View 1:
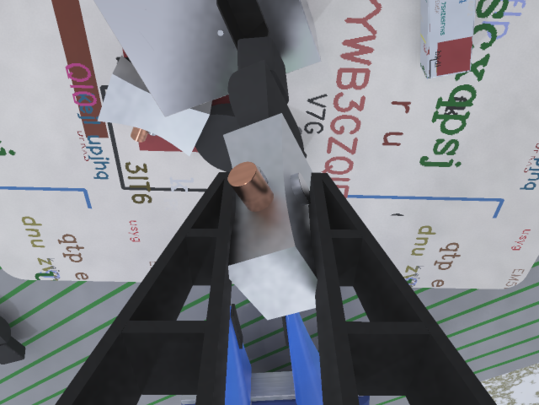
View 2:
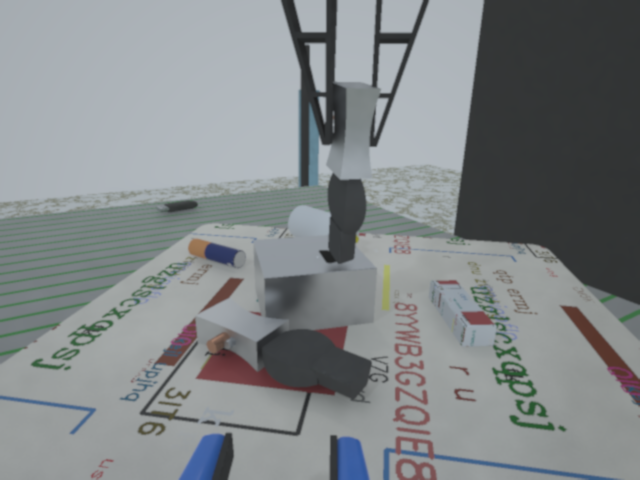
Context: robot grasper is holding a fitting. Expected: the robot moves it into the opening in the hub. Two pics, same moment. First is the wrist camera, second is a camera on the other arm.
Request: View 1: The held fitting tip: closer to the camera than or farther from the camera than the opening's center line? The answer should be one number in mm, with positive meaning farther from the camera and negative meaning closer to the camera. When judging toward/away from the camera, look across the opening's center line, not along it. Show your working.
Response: View 1: tip at (263, 57), opening at (245, 22)
View 2: tip at (341, 255), opening at (332, 255)
Let g be the gap along the axis, d the offset away from view 1's camera, and s the offset to the right in view 1
s ≈ 6.9 mm
In view 1 it looks 10.7 mm out along the axis: 0.37 g + 0.93 d - 0.05 s = 10.7
In view 2 it looks 0.6 mm out along the axis: 0.93 g - 0.36 d - 0.06 s = 0.6
Solving: g = 4.9 mm, d = 9.9 mm
So: +9.9

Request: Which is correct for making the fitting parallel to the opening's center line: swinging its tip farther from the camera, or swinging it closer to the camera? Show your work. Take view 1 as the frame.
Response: Tip at (263, 57)
50 mm back along its center line: (270, 154)
If it were straight, that would be at (262, 138)
The difference has a component of 16.8 px farther from the camera
At about 2.96 px/mm, that's 16.8 / 2.96 = 5.7 mm
Its tail end leans asin(5.7 / 50) = 7° that way, so its tip points closer to the camera
So: Farther

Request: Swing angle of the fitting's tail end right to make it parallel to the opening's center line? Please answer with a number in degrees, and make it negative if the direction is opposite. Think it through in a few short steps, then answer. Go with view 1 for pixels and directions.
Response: Tip at (263, 57)
50 mm back along its center line: (270, 154)
If it were straight, that would be at (262, 138)
The difference has a component of 9.2 px right
At about 3.58 px/mm, that's 9.2 / 3.58 = 2.6 mm
Its tail end leans asin(2.6 / 50) = 3° that way, so its tip points left
So: -3
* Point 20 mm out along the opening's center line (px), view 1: (243, 47)
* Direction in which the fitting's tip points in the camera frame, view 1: [-0.05, -0.74, 0.67]
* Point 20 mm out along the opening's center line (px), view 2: (333, 224)
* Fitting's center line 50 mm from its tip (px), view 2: (348, 172)
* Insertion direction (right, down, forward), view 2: [-0.02, 0.94, 0.34]
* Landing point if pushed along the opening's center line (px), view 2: (341, 262)
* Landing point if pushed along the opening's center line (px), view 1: (263, 51)

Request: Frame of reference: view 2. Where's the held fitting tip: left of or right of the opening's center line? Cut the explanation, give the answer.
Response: Right

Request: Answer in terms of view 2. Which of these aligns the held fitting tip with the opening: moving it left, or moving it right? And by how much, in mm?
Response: Left, 5.4 mm

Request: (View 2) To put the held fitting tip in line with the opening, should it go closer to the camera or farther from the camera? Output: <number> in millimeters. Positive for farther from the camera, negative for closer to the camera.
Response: +10.8
